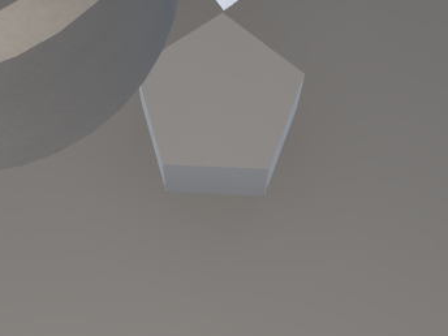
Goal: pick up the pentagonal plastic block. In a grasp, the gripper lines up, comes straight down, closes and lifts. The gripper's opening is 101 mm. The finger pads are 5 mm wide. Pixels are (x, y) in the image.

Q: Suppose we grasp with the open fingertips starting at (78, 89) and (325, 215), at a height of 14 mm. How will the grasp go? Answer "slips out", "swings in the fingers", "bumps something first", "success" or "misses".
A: success
